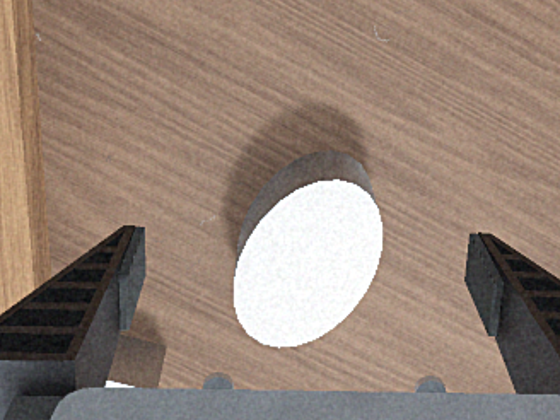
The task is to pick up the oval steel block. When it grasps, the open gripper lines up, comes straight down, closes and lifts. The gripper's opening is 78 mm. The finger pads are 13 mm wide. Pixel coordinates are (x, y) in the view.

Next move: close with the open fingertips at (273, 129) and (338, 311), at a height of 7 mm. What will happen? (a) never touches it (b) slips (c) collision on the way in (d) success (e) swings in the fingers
d
